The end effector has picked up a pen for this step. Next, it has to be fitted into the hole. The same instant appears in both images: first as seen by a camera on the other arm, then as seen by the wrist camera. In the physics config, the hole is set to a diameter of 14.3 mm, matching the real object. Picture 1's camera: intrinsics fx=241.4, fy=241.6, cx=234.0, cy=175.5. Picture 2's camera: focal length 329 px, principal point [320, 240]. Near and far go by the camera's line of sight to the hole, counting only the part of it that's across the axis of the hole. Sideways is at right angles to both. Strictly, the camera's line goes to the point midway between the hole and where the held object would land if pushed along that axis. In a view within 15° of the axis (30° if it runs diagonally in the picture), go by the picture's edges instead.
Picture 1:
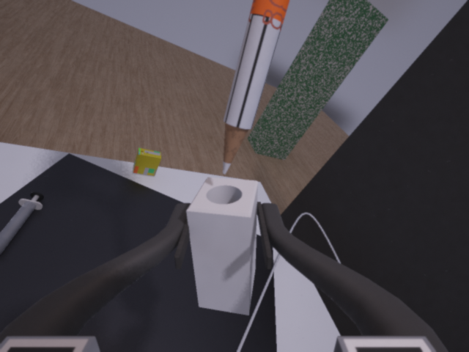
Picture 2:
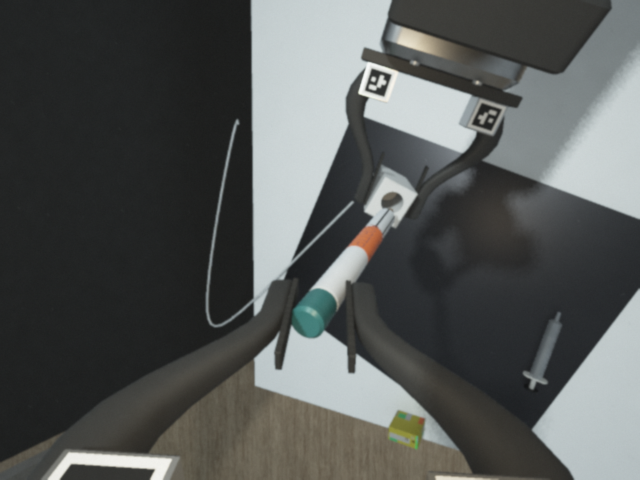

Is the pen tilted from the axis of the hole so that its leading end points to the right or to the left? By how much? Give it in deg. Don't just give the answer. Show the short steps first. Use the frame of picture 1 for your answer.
Leading end at [224, 173]
50 mm back along its center line: [263, 28]
If it were straight, that would be at [218, 20]
The difference has a component of 46.2 px to the right
At about 3.32 px/mm, that's 46.2 / 3.32 = 13.9 mm
Its back end leans asin(13.9 / 50) = 16° that way, so its leading end points to the left
Answer: 16° left

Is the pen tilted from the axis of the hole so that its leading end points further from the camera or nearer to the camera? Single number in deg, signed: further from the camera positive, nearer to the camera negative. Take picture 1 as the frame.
-3

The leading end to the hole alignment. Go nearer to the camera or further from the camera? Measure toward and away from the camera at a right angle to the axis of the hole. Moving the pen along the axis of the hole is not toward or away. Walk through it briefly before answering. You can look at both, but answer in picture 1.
Picture 1: leading end at [224, 173], hole at [224, 194]
Picture 2: leading end at [392, 208], hole at [392, 202]
Let g be the gap along the axis, d the offset away from picture 1's camera, and s the offset to the right in picture 1
s ≈ 0.3 mm
In picture 1 it looks 8.0 mm out along the axis: 0.85 g + 0.52 d = 8.0
In picture 2 it looks -1.3 mm across the axis (right is positive): -0.61 d - 0.79 s = -1.3
Solving: g = 8.3 mm, d = 1.7 mm
Answer: Nearer
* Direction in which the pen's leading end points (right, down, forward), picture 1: [-0.26, 0.89, 0.38]
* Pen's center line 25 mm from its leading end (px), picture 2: [383, 220]
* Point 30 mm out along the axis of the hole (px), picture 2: [397, 217]
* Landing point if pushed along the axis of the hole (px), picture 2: [390, 205]
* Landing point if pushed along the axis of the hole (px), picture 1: [224, 191]

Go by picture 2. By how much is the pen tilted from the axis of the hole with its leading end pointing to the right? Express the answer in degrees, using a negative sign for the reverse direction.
15

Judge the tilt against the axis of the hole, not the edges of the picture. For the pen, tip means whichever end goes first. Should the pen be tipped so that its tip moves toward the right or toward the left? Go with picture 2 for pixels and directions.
Its tip should move toward the left.

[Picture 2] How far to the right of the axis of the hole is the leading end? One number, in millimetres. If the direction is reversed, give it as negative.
-1.3

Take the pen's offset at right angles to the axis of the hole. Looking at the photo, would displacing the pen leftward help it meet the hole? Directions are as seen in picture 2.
No
